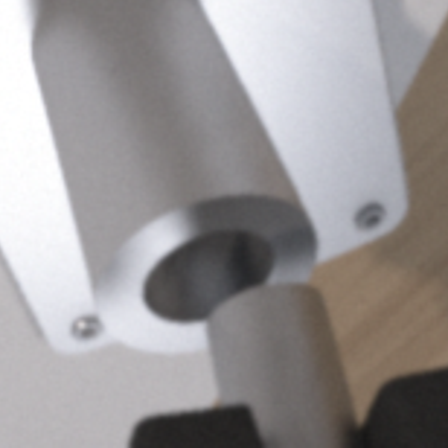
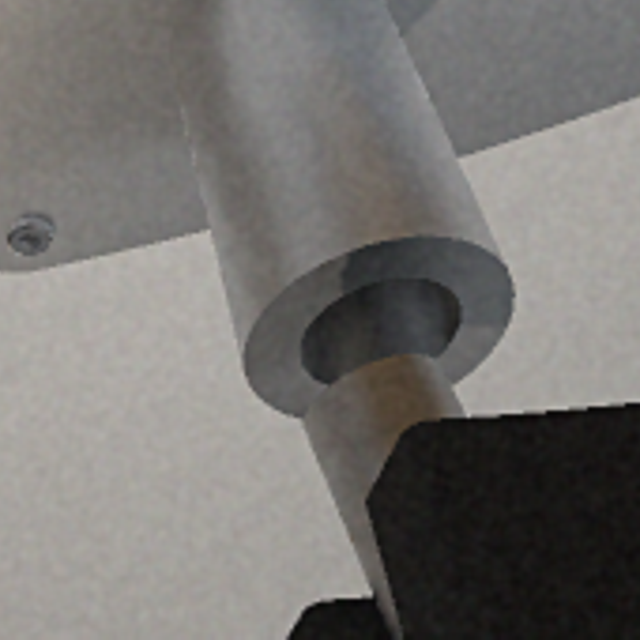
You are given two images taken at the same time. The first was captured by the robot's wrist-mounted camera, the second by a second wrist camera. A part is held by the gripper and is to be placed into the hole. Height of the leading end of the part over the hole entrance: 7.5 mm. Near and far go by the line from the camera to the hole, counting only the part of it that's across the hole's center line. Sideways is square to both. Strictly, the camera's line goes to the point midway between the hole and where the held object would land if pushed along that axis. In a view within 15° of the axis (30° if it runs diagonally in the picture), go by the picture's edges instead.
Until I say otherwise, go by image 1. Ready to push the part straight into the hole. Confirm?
Not yet. Tilt the part's back end 6.4° to the right and 6.5° nearer to the camera, pivoting on its tip. Shift the part 3 mm to the left and 2 mm further from the camera. Then slide it straight in.

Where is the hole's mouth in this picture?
[209, 278]

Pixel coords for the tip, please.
[265, 316]

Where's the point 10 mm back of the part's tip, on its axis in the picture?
[291, 426]

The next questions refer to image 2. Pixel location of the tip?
[374, 400]

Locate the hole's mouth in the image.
[381, 335]

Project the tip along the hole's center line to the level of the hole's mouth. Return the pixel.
[347, 317]

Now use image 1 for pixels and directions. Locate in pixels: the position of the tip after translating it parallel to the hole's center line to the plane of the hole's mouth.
[238, 250]
